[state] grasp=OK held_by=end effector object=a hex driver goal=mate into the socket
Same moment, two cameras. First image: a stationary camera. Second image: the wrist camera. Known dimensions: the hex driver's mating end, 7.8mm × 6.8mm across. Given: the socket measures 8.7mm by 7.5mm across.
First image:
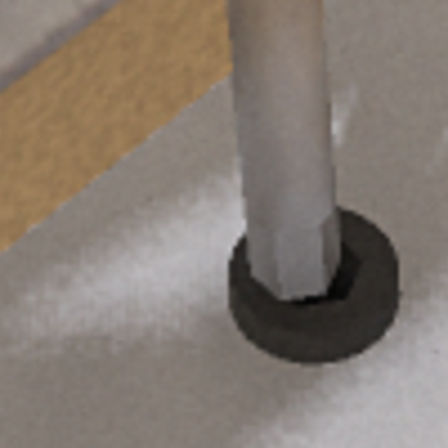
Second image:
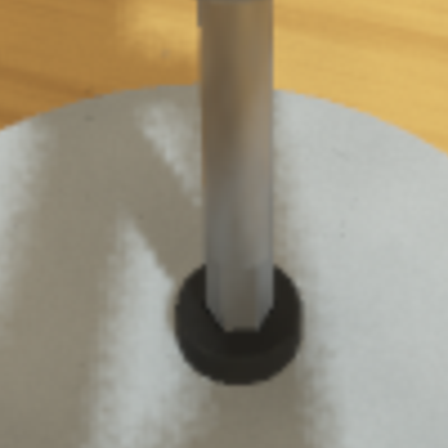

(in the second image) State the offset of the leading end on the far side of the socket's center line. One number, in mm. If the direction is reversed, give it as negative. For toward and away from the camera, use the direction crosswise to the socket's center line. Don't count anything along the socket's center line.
-2.0
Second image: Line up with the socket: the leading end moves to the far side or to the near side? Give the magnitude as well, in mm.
2.0 mm to the far side
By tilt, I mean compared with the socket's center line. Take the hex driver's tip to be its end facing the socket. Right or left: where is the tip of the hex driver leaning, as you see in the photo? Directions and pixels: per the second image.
right
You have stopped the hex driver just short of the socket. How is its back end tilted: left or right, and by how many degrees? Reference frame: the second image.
Left, 1.5°
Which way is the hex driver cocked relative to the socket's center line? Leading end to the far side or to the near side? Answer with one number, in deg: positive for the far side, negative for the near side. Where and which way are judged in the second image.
1.6
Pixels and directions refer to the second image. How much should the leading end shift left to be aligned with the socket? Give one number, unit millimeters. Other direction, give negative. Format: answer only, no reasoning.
0.1
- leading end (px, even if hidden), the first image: (296, 269)
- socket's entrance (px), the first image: (313, 268)
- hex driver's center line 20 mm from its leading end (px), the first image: (283, 119)
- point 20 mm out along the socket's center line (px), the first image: (310, 120)
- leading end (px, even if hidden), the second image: (240, 307)
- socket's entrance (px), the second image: (239, 304)
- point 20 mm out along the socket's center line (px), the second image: (241, 166)
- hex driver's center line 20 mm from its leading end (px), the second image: (237, 171)
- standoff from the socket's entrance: 1.7 mm
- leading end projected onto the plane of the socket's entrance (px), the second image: (239, 318)
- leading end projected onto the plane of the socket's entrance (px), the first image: (296, 281)
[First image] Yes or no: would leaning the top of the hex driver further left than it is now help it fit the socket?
no
